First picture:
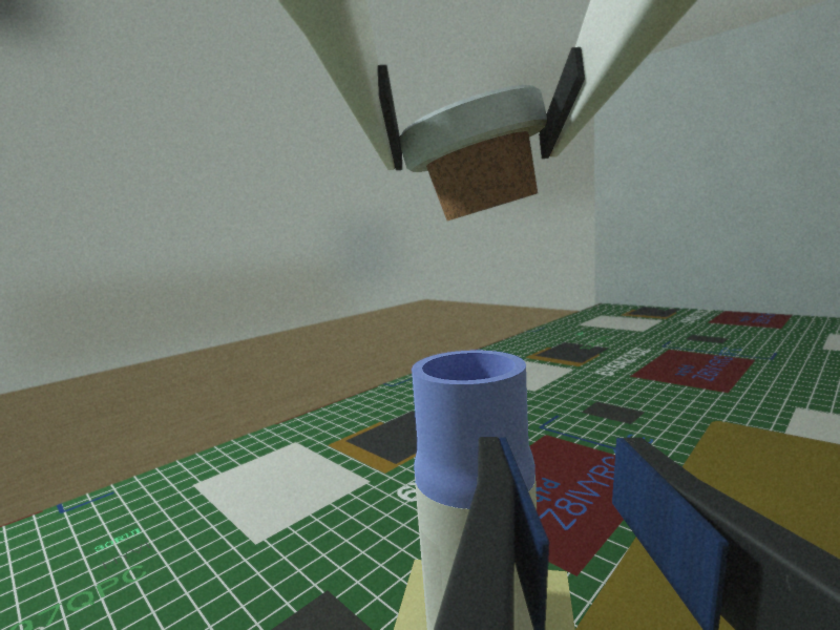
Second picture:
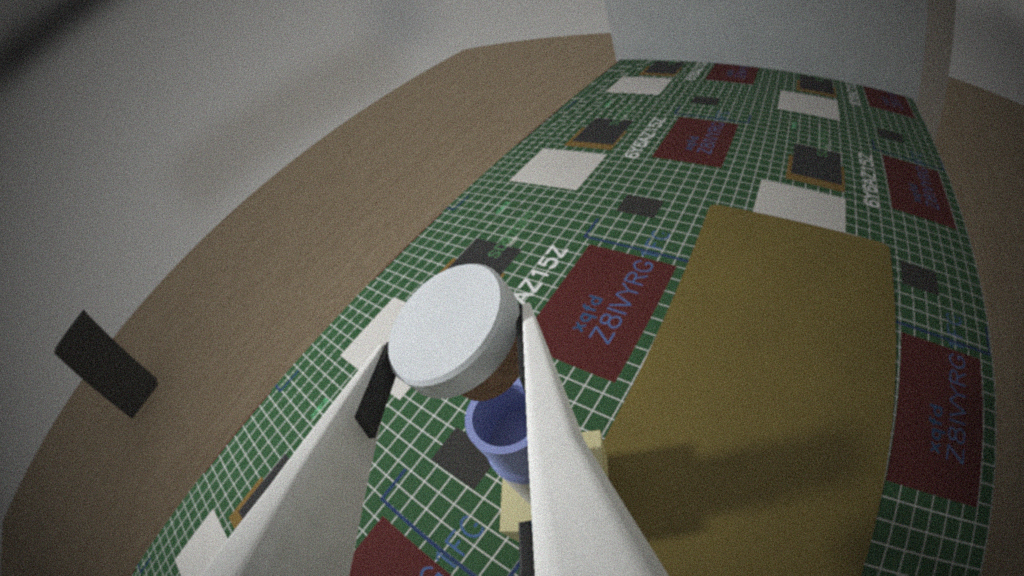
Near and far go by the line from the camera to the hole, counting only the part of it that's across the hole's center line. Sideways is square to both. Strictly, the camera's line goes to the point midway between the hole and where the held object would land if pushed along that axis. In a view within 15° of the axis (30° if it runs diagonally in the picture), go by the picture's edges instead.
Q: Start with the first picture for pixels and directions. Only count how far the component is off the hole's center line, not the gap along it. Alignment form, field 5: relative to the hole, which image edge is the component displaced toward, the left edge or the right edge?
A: Right edge
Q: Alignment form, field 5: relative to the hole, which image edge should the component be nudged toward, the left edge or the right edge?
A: Left edge
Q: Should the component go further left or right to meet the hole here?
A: left
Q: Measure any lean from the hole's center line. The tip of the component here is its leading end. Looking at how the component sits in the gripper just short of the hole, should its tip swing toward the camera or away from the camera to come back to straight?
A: Its tip should swing 2° toward the camera.
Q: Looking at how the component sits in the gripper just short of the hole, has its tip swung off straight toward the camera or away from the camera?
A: Its tip has swung 2° away from the camera.
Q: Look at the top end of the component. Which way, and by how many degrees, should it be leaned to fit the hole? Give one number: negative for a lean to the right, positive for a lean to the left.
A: -12°
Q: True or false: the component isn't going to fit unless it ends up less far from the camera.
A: False
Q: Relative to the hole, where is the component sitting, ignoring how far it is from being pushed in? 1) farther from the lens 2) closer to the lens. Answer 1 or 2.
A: 2
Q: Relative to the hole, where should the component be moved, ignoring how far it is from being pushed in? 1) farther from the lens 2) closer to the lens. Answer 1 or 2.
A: 1
